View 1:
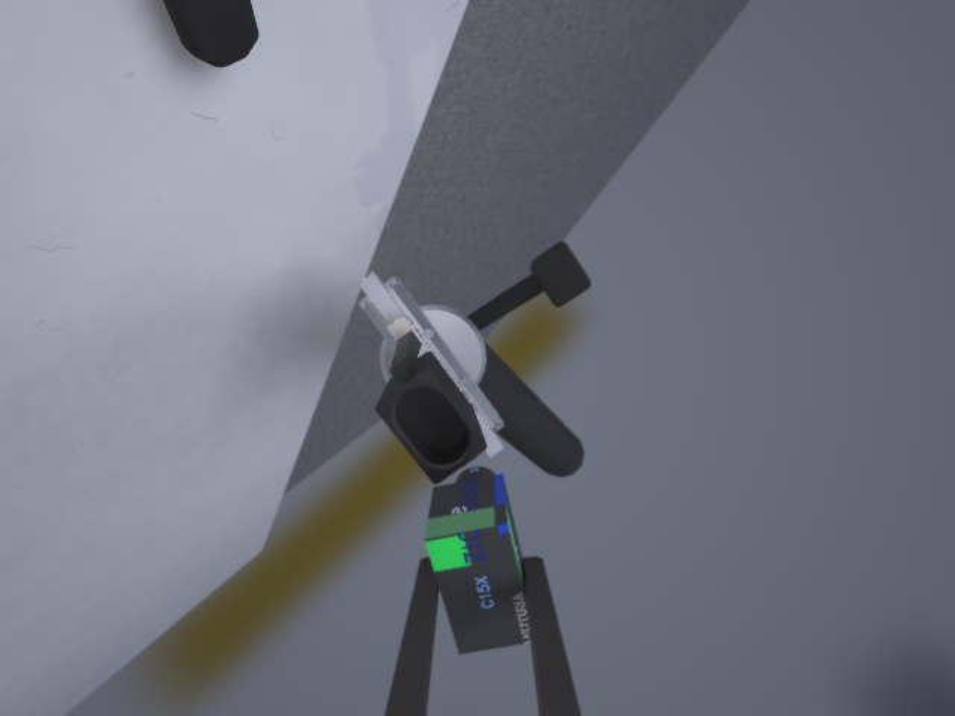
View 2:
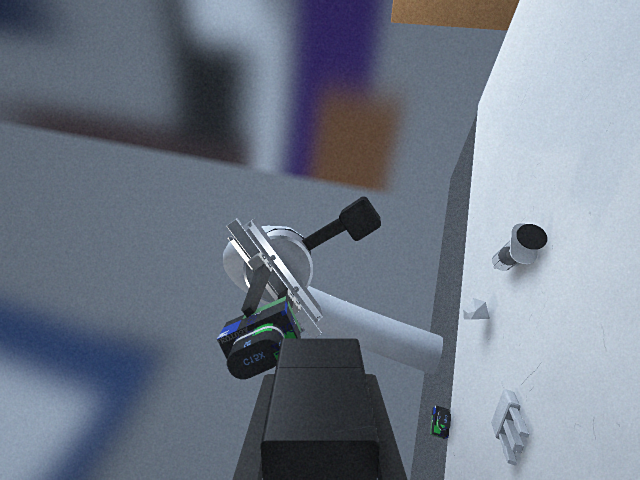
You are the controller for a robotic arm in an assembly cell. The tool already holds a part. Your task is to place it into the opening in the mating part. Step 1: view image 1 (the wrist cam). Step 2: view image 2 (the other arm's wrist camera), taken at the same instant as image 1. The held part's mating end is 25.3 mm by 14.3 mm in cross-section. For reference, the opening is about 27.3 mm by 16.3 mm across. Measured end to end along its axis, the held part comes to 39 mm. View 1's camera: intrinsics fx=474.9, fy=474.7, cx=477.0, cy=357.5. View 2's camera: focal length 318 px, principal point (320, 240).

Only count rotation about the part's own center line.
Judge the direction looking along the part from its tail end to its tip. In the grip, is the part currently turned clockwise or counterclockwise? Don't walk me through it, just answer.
Counterclockwise

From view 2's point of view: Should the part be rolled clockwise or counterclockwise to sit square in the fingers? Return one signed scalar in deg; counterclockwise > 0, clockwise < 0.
+12

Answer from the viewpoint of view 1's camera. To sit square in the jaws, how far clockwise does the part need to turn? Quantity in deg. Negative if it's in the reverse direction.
+12
